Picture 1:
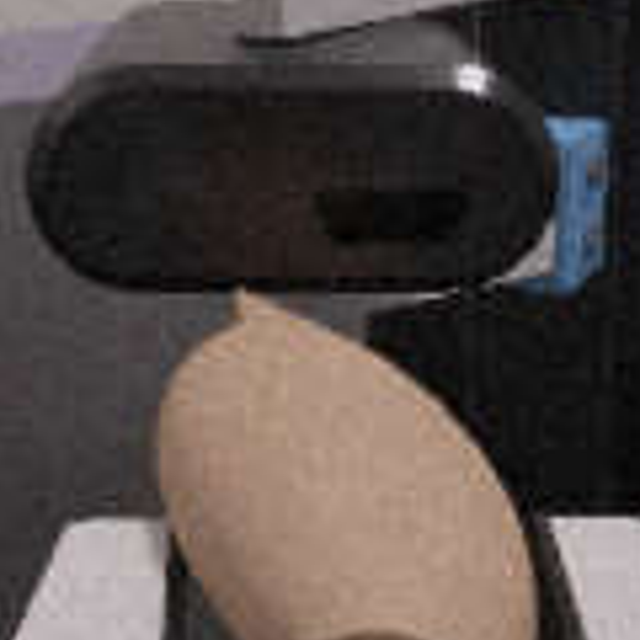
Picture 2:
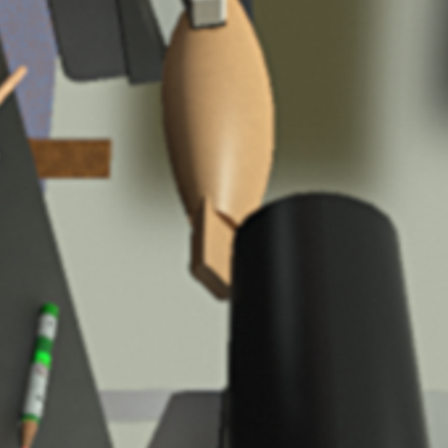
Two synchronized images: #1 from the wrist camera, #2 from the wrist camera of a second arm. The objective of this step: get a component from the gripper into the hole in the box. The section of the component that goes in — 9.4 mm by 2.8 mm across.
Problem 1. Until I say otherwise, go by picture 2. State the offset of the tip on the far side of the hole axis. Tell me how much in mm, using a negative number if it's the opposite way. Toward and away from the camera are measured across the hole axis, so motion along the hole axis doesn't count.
+7
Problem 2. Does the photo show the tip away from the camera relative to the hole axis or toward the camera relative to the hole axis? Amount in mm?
7 mm away
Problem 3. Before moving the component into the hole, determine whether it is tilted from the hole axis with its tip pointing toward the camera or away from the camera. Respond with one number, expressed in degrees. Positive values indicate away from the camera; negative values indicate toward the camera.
+4
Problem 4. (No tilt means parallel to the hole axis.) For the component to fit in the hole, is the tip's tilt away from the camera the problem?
Yes
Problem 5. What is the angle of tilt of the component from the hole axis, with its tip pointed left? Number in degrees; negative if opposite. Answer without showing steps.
-1
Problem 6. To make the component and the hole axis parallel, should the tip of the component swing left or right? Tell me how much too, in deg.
1 degree left
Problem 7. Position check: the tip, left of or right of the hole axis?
left
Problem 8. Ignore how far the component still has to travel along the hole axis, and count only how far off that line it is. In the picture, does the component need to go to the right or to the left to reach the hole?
It needs to go to the right.
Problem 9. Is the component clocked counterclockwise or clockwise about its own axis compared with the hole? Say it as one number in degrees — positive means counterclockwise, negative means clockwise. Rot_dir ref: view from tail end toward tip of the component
-27
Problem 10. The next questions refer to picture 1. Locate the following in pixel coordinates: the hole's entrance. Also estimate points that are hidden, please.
(391, 217)
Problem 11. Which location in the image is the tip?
(288, 333)
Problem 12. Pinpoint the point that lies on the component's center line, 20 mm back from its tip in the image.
(322, 442)
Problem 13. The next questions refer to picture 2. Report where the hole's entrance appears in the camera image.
(288, 259)
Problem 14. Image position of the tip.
(215, 285)
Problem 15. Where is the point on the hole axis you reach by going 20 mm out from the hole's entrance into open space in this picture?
(284, 123)
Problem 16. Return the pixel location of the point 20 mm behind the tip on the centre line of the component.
(218, 147)
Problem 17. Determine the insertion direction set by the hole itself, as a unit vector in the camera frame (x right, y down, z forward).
[0.01, 0.74, -0.67]
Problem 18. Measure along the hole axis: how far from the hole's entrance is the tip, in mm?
2 mm
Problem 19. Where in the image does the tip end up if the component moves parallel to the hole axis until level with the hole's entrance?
(214, 299)
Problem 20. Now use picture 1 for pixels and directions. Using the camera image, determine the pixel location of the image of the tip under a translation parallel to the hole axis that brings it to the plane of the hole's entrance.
(287, 325)
